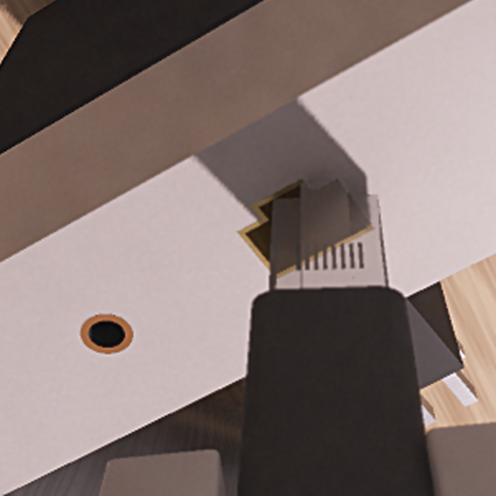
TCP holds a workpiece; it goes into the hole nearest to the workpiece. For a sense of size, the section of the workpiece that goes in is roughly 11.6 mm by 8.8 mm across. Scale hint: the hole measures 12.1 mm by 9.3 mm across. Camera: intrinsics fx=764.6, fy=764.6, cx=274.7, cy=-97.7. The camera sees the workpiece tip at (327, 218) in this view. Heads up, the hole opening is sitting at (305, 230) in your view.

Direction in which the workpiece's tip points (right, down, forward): [0.03, -0.37, 0.93]
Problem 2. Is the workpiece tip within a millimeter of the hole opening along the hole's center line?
Yes
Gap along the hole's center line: 0.6 mm
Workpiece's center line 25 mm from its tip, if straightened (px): (353, 439)
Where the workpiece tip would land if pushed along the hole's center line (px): (326, 214)
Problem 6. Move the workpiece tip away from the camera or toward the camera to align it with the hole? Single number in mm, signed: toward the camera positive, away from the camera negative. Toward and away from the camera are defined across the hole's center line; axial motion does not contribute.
-2.0
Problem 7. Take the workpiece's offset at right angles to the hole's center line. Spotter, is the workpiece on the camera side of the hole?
Yes
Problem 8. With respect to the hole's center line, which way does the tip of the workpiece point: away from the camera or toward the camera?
Toward
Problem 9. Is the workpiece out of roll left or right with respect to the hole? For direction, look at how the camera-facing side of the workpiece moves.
Right
